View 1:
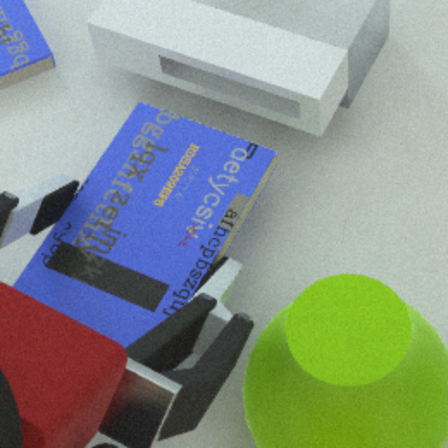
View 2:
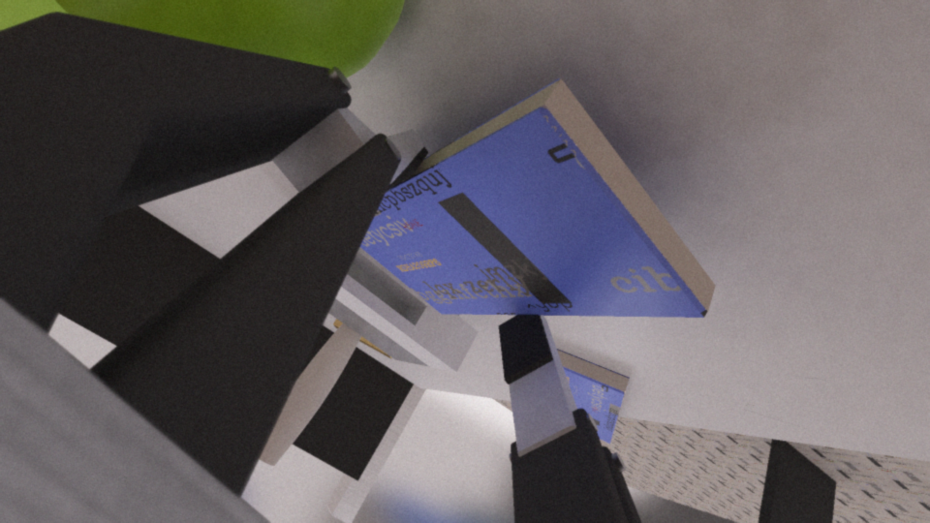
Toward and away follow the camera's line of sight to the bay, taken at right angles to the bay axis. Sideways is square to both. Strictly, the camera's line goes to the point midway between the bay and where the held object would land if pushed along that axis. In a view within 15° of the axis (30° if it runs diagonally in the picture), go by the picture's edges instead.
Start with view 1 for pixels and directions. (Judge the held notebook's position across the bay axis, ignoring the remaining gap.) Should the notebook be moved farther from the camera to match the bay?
No
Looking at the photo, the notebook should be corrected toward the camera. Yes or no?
Yes
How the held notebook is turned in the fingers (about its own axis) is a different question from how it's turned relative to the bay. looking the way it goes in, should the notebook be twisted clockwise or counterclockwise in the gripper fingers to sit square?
clockwise
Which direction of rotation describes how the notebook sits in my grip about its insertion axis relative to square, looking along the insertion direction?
Counterclockwise
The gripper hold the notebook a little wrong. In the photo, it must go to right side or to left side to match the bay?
Left side
